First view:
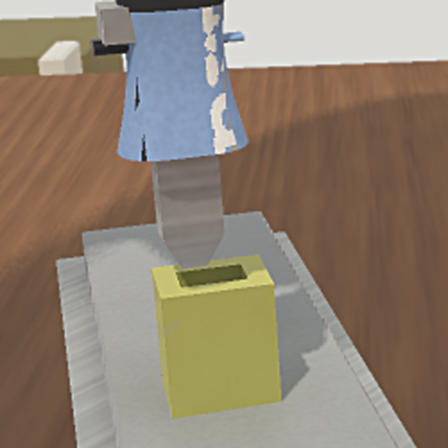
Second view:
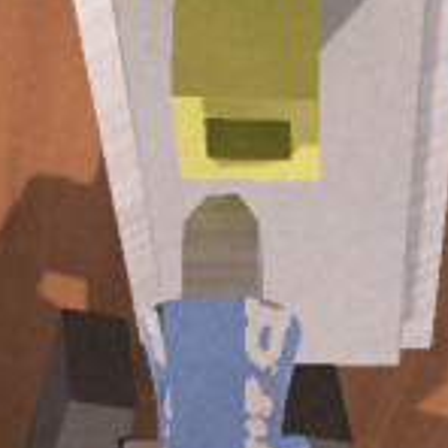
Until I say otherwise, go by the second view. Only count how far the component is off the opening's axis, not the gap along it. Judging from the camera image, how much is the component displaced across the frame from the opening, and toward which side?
2.0 mm toward the left

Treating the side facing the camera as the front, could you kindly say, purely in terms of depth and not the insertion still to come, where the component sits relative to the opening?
Behind it
